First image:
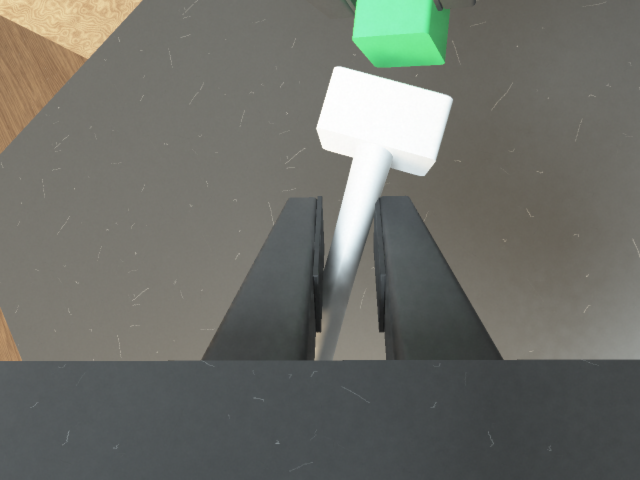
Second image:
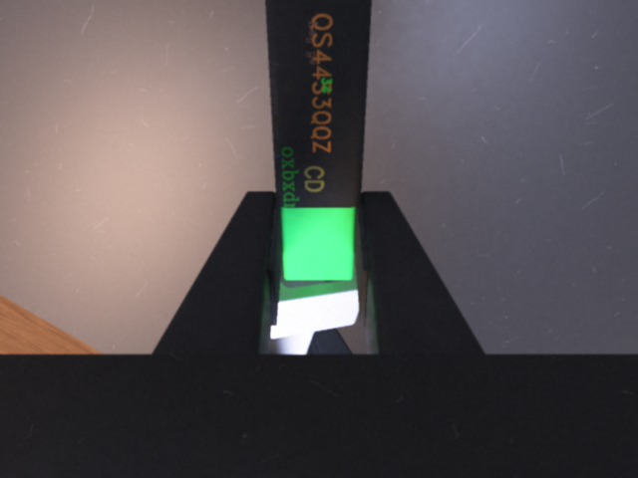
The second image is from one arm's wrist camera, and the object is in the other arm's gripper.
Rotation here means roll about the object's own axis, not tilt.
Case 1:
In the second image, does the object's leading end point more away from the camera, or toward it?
toward
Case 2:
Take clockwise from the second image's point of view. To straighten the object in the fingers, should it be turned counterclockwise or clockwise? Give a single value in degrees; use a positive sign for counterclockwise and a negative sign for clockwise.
1.0
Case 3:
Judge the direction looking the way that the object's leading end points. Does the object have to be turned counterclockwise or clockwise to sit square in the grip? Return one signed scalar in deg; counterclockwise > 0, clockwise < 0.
-1.0
